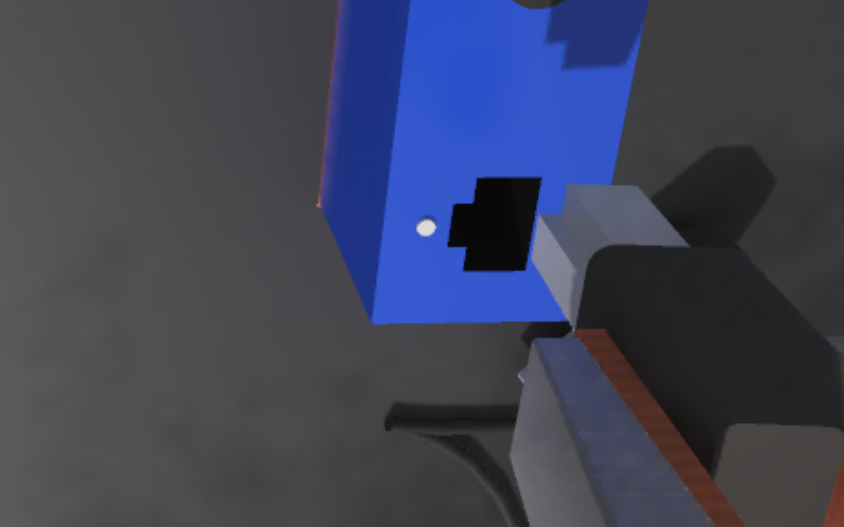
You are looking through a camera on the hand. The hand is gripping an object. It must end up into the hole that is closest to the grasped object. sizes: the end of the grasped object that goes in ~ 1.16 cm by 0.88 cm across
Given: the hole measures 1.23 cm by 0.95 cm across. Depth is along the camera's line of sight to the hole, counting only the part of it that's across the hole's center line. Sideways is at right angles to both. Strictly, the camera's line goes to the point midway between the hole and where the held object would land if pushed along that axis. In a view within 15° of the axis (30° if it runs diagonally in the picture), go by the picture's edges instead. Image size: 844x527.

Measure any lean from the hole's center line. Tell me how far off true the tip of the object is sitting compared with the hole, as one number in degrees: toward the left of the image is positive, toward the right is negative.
-2°
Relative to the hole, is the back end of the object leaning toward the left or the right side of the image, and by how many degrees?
Toward the left side, 2 degrees
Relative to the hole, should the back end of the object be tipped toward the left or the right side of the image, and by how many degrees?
Toward the right side, 2 degrees
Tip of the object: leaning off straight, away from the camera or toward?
Away
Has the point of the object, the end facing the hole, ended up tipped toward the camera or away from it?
Away from it
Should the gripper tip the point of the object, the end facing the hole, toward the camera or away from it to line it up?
Toward the camera
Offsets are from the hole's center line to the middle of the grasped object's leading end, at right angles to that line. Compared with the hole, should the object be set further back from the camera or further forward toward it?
Further back
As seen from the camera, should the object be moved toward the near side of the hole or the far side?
far
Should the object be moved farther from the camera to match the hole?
Yes
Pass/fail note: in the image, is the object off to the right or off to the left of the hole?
Off to the right
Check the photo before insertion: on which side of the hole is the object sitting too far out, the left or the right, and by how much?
The right, 7 mm
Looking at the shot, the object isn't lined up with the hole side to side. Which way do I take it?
Left
